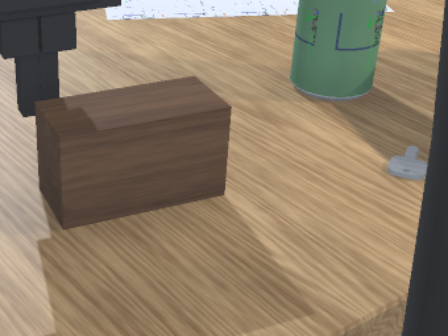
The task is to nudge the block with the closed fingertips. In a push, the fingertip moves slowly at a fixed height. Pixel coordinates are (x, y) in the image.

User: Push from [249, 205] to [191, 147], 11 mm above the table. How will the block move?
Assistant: It slides, and turns counterclockwise by about 45° (seen from above).
